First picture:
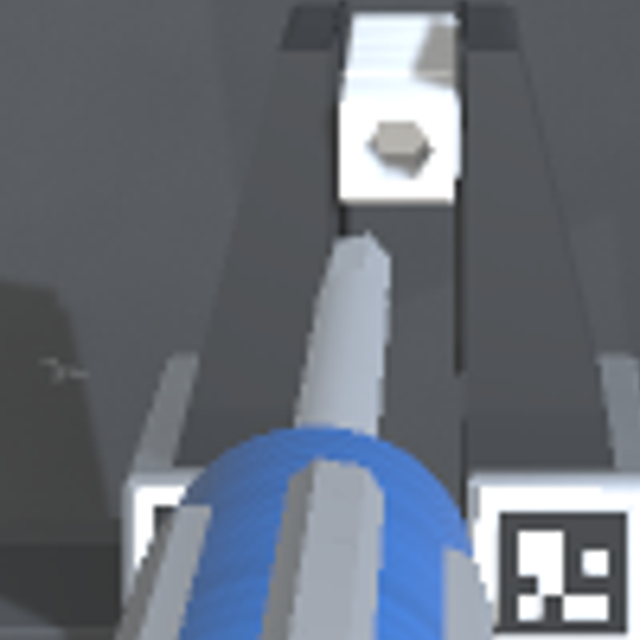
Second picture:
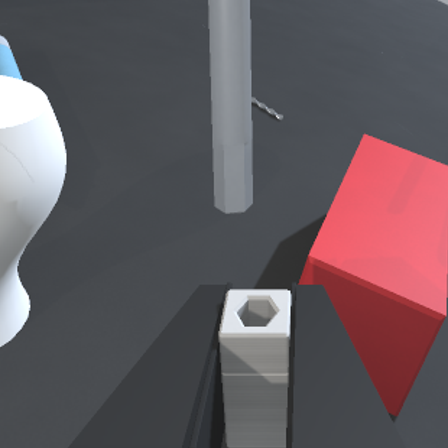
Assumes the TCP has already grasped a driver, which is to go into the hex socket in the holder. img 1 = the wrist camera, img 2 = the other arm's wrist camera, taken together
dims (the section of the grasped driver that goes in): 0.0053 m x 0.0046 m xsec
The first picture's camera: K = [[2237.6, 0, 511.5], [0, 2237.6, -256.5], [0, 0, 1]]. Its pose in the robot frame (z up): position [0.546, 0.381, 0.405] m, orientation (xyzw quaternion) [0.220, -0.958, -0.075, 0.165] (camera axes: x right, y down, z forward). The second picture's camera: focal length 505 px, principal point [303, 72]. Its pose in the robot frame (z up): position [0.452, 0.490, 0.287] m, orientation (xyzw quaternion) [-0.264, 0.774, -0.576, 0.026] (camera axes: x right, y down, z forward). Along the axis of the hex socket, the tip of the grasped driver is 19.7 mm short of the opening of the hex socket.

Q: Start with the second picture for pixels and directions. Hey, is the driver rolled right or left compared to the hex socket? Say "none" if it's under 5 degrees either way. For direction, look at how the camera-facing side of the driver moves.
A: right

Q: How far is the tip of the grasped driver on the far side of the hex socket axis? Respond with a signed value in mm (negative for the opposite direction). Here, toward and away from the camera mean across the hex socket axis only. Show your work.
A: The second picture: tip at [233, 206], hex socket at [256, 310]
The first picture: tip at [358, 264], hex socket at [396, 153]
Let g be the gap along the axis, d the offset away from the second picture's camera, and s the offset to the right in the second picture
s ≈ -2.6 mm
In the second picture it looks 13.3 mm out along the axis: 0.72 g + 0.7 d + 0.01 s = 13.3
In the first picture it looks 8.9 mm out along the axis: 0.38 g - 0.91 d - 0.19 s = 8.9
Solving: g = 19.6 mm, d = -1.1 mm
Final answer: -1.1

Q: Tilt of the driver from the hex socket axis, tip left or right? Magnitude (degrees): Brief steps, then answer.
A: Tip at [233, 206]
20 mm back along its center line: [230, 65]
If it were straight, that would be at [226, 71]
The difference has a component of 4.0 px right
At about 7.82 px/mm, that's 4.0 / 7.82 = 0.5 mm
Its rear end leans asin(0.5 / 20) = 1° that way, so its tip points left
Final answer: left, 1 degree

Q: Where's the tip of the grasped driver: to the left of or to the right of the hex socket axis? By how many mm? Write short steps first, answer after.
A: Tip at [233, 206], hex socket at [256, 310]
Gap along the axis ≈ 19.7 mm
Pushed straight in, it lands at [239, 317]
Its miss has a component of 17.0 px left
Scale that way ≈ 6.57 px/mm
Offset = 17.0 / 6.57 = 2.6 mm
Final answer: left, 2.6 mm

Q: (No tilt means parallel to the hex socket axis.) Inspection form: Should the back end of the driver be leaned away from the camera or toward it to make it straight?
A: The back end should be leaned 8° toward the camera.

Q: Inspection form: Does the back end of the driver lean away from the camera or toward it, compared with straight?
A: The back end leans 8° away from the camera.
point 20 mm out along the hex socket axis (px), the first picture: [389, 249]
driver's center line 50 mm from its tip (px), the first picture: [323, 521]
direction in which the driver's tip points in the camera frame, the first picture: [-0.03, -0.06, 1.00]
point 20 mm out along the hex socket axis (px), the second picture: [252, 199]
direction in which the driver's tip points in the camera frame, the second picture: [-0.01, 0.98, 0.19]
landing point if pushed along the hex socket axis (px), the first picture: [369, 168]

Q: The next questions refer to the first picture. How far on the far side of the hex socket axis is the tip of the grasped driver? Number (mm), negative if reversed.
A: +1.6
